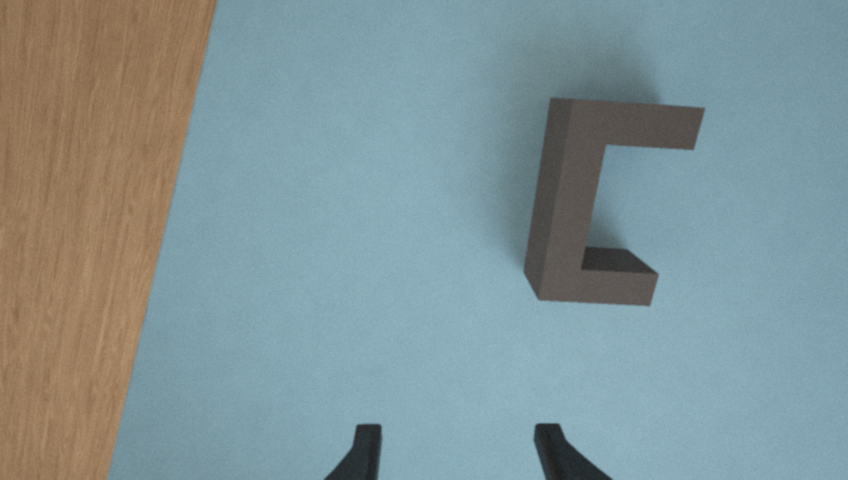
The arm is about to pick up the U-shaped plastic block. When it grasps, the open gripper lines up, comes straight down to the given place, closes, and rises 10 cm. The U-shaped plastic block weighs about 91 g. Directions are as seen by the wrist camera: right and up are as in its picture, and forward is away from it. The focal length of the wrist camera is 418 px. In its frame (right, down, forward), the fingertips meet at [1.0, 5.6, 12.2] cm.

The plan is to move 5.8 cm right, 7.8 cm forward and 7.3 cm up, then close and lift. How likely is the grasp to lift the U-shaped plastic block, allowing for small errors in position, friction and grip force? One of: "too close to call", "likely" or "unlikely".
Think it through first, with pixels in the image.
Open fingertips: [519, 204] and [611, 204]
Their height above the table: 2.3 cm
Way in: clear.
The fingers overlap it by 1.0 cm from their tips.
Width at the pads: 1.7 cm
Once gripped, the pads press on it head-on.
Weight: about 91 g
Center of mass: [587, 201], 1.2 cm horizontally from the middle of where it's gripped
The pads can hold that.
Answer: likely
